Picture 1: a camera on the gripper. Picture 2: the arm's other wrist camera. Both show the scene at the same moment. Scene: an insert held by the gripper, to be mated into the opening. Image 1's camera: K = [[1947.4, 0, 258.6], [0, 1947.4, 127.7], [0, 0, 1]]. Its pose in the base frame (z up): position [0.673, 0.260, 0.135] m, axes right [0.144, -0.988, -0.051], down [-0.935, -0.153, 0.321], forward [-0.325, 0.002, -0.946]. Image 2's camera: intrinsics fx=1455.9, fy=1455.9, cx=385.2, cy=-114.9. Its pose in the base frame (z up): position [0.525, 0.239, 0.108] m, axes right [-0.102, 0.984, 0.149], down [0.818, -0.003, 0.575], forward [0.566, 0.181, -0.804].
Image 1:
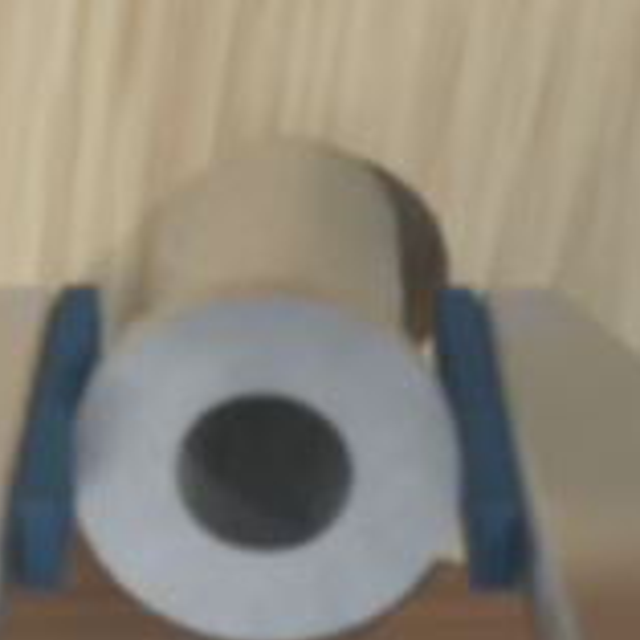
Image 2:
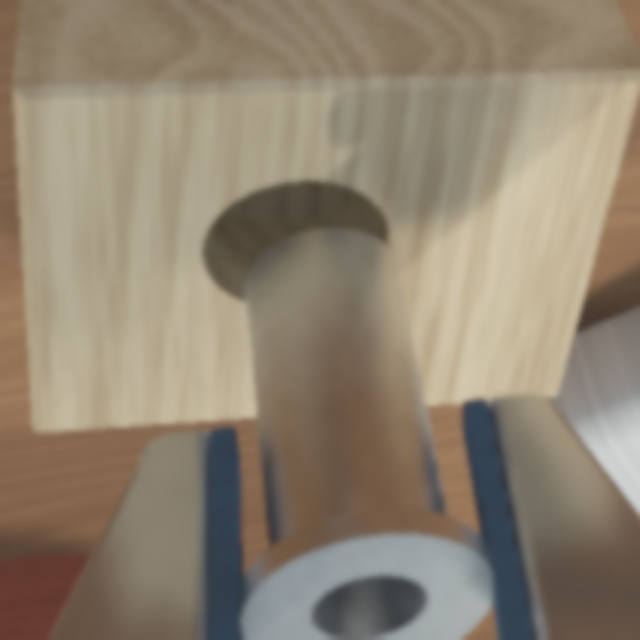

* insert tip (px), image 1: (287, 239)
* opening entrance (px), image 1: (318, 274)
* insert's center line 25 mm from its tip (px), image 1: (268, 426)
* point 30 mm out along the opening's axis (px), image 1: (304, 515)
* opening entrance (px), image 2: (296, 246)
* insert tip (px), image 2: (322, 281)
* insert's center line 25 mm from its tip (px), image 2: (360, 544)
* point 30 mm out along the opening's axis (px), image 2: (338, 569)
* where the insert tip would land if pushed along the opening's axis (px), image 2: (320, 266)
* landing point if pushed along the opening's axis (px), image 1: (288, 229)

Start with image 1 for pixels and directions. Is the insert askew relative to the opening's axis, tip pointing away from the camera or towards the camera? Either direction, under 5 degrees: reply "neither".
neither

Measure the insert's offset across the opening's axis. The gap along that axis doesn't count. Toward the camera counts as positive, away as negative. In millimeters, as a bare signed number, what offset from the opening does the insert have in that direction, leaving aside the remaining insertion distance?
3.0

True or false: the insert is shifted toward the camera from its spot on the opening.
True
